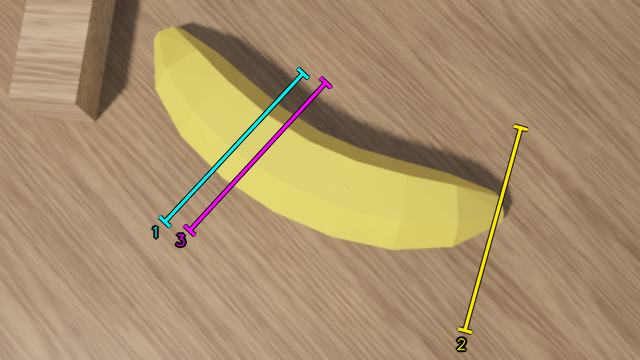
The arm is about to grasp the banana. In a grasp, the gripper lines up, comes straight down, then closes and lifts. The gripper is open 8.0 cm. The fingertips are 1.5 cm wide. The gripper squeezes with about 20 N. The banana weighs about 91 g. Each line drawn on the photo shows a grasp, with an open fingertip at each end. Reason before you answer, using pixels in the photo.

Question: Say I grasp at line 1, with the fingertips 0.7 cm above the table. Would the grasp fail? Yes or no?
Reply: Open fingertips: [164, 221] and [303, 73]
Way in: clear.
The fingers overlap it by 2.4 cm from their tips.
Width at the pads: 3.5 cm
Once gripped, the pads press on it about 5° from head-on.
Weight: about 91 g
Center of mass: [305, 158], 2.3 cm horizontally from the middle of where it's gripped
The pads can hold that.
Answer: No
